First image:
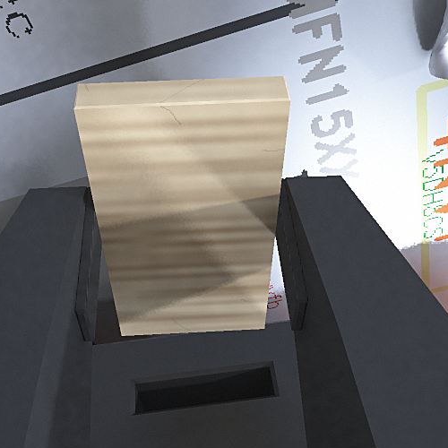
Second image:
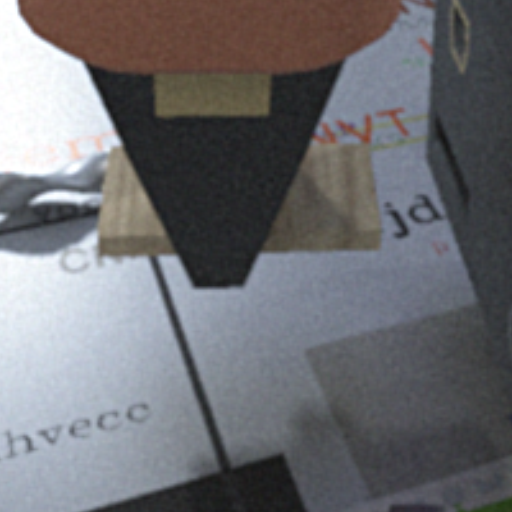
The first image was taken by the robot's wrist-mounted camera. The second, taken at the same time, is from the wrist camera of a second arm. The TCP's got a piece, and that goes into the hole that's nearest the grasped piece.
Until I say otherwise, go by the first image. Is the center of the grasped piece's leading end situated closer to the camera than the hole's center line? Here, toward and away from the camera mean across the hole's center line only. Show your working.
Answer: The first image: tip at [192, 321], hole at [203, 387]
The second image: tip at [374, 194], hole at [450, 164]
Let g be the gap along the axis, d the offset away from the first image's camera, and s the offset to the right in the first image
s ≈ 0.2 mm
In the first image it looks 10.0 mm out along the axis: 0.49 g + 0.87 d = 10.0
In the second image it looks 12.5 mm out along the axis: 0.98 g + 0.12 d + 0.18 s = 12.5
Solving: g = 12.1 mm, d = 4.7 mm
=> No
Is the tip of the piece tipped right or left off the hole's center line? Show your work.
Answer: Tip at [192, 321]
30 mm back along its center line: [186, 177]
If it were straight, that would be at [166, 173]
The difference has a component of 18.4 px right
At about 8.58 px/mm, that's 18.4 / 8.58 = 2.1 mm
Its rear end leans asin(2.1 / 30) = 4° that way, so its tip points left
=> Left
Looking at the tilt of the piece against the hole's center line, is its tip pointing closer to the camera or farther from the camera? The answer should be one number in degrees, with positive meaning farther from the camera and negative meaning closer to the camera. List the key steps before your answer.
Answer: If it were straight, the piece would be seen about 36° from end-on
It's seen about 34° from end-on
Its rear end leans 36 - 34 = 2° closer to the camera, so its tip points farther from the camera
=> 2
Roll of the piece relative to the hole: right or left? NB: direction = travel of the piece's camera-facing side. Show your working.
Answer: Across its tip, its midline runs from [122, 324] to [262, 317]
Matched to the hole, that would run from [122, 327] to [262, 315]
So it's rolled about 3° left
=> Left
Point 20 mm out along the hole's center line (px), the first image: [190, 315]
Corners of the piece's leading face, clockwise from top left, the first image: [122, 313], [261, 306], [264, 329], [121, 336]
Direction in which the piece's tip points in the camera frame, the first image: [0.01, 0.65, 0.76]
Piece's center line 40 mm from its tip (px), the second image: [117, 199]
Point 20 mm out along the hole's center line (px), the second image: [326, 175]
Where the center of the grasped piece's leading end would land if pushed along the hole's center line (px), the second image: [449, 187]
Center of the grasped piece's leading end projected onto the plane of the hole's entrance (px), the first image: [200, 363]
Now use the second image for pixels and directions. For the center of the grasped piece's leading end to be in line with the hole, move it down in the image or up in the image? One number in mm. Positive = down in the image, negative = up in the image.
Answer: -3.6
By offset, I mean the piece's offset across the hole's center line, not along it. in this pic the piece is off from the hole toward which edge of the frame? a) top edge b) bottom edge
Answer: b
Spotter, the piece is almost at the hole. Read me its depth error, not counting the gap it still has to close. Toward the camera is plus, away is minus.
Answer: -2.6 mm
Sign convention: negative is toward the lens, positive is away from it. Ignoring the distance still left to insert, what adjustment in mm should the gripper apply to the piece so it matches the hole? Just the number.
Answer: -2.6
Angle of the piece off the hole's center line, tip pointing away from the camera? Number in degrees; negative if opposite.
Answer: -2
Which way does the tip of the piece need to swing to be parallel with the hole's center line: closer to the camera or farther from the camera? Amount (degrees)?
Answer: Farther, 2°
